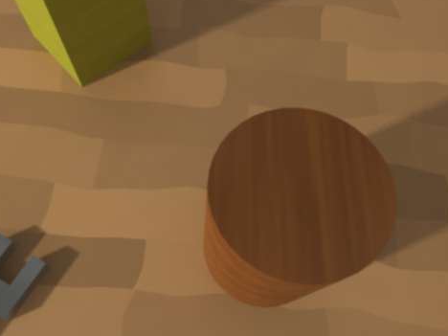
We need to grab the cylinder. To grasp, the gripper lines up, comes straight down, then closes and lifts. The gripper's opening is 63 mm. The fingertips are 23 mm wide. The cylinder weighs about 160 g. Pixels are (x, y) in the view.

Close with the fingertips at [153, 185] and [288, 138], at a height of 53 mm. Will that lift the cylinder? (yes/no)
no
